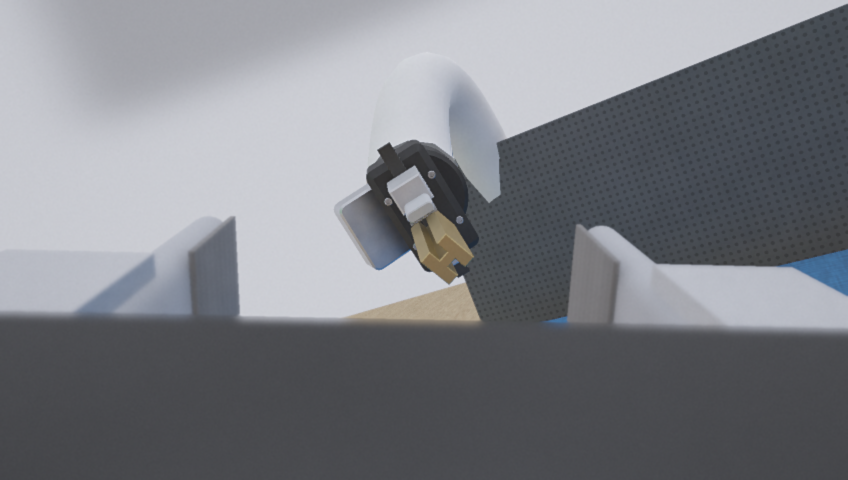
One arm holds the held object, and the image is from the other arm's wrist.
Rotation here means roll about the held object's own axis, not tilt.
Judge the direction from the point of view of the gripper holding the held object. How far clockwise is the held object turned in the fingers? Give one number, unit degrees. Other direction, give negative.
17.7
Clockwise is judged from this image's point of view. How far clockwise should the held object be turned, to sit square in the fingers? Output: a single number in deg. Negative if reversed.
17.7
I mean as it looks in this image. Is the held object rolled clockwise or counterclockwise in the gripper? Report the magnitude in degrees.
counterclockwise, 17.7°
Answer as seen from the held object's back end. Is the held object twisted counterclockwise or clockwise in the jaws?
clockwise
